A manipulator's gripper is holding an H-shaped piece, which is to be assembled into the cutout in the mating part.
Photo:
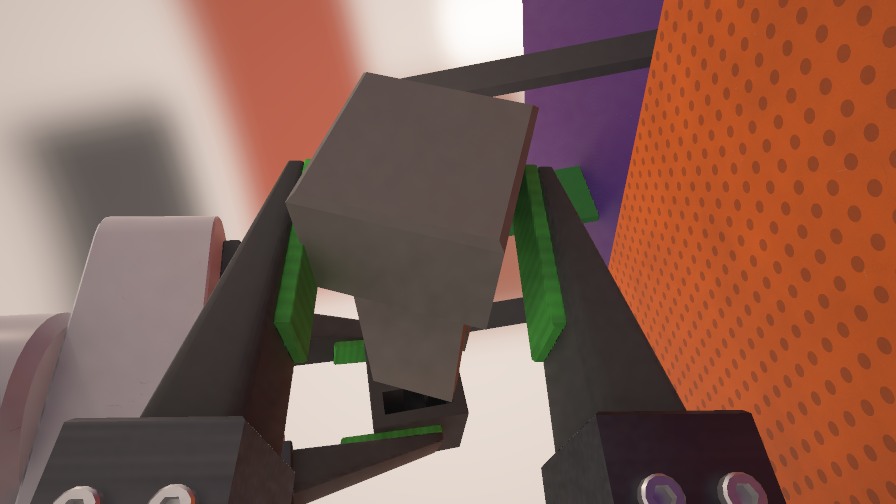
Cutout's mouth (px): (414, 375)
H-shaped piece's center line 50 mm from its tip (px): (423, 244)
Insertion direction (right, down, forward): [-0.06, 0.60, 0.80]
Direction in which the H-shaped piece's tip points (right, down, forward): [-0.04, 0.57, 0.82]
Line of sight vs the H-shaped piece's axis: 23 deg
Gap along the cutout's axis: 25.1 mm
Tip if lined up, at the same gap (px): (414, 338)
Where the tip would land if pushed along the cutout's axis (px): (422, 391)

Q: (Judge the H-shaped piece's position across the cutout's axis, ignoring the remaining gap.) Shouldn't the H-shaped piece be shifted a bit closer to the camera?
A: No

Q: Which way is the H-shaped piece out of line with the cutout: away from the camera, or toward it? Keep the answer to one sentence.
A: It is out of line toward the camera.

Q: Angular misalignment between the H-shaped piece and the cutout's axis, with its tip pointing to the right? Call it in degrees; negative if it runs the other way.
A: 1

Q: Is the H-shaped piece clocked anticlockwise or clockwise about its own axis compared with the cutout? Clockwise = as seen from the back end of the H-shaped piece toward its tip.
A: Clockwise

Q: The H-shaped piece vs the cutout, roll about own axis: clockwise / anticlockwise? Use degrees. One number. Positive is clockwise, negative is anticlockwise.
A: 26

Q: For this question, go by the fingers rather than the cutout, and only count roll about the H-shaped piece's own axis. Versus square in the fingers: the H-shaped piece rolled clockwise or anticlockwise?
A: Clockwise

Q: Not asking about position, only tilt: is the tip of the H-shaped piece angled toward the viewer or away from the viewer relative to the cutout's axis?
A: Away

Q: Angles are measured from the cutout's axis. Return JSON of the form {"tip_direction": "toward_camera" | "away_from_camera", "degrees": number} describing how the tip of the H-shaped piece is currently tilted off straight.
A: {"tip_direction": "away_from_camera", "degrees": 2}
